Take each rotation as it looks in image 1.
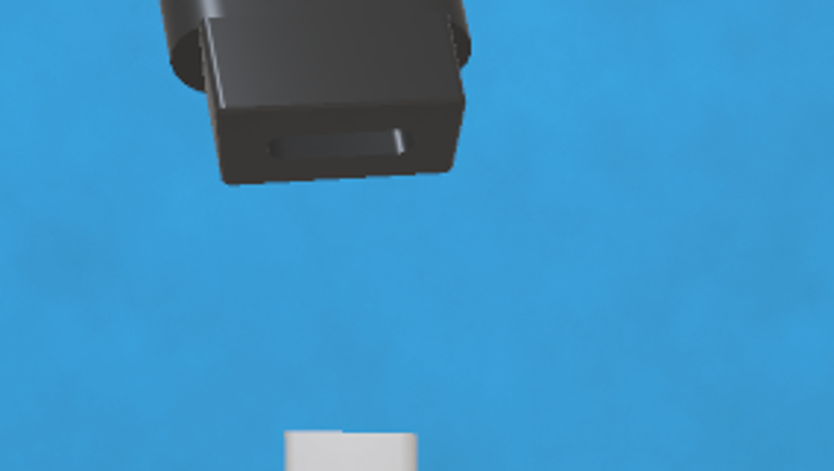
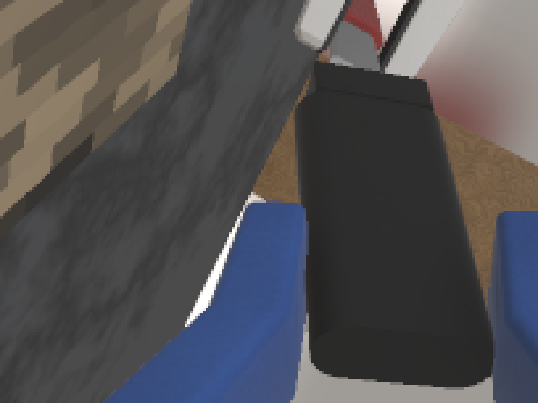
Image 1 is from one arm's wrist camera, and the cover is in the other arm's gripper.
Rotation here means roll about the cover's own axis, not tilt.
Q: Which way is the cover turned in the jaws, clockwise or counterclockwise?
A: Counterclockwise
